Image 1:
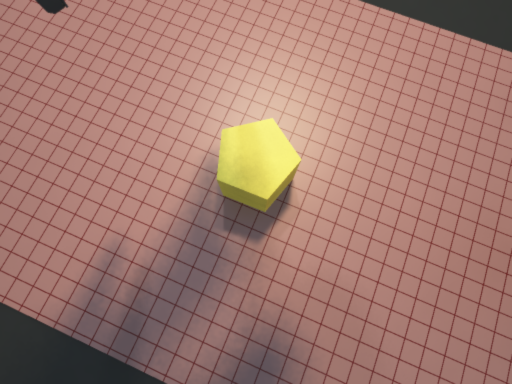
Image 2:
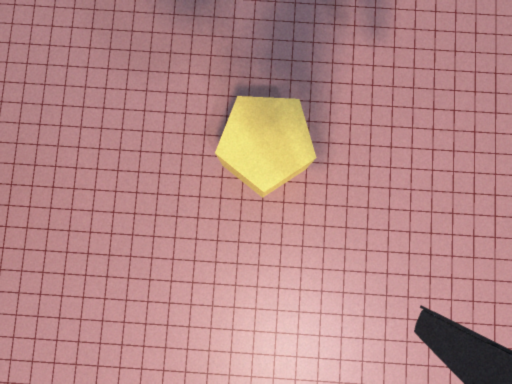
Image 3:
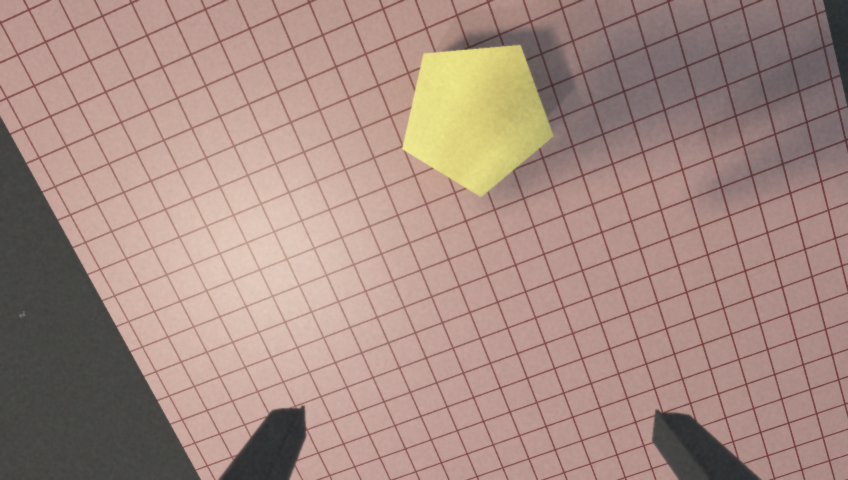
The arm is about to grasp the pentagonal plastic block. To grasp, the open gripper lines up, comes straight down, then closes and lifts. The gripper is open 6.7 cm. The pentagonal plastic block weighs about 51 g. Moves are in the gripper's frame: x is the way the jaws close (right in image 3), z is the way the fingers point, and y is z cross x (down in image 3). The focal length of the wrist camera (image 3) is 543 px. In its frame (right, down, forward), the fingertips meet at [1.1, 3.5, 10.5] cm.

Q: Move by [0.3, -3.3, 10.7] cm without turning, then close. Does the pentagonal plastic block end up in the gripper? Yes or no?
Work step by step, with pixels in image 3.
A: Open fingertips: [375, 186] and [555, 187]
Their height above the table: 1.1 cm
Way in: clear.
The fingers overlap it by 2.6 cm from their tips.
They only catch its edge, so the first finger pushes it aside.
Answer: No

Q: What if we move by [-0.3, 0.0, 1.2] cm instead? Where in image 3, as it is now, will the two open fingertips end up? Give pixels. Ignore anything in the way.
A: [305, 390] and [617, 394]

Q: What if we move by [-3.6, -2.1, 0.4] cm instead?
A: [121, 309] and [468, 312]

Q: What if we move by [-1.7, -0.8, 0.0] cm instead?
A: [217, 383] and [569, 387]
